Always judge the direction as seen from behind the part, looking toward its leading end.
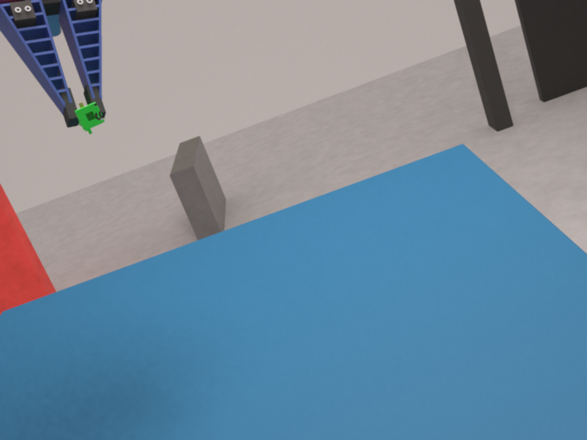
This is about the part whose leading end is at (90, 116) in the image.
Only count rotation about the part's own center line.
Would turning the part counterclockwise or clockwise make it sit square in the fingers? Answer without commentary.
Counterclockwise
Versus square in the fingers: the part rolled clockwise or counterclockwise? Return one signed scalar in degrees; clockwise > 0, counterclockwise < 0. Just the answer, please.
12
